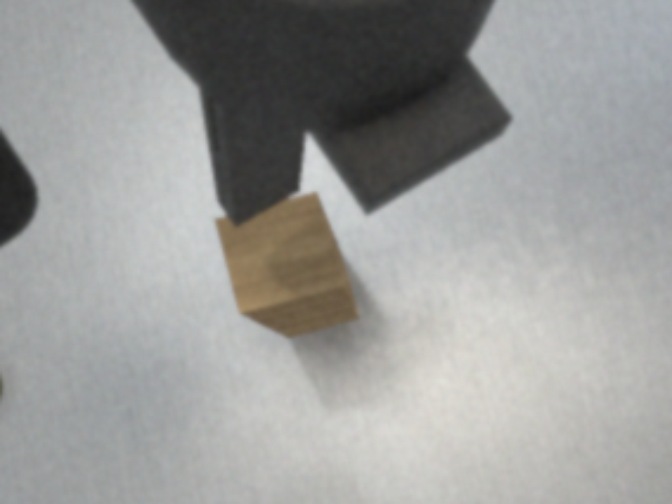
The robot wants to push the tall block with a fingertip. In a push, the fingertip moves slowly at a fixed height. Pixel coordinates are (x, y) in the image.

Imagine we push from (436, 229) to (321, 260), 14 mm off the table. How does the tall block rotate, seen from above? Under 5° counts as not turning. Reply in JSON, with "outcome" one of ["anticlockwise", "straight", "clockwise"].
{"outcome": "anticlockwise"}
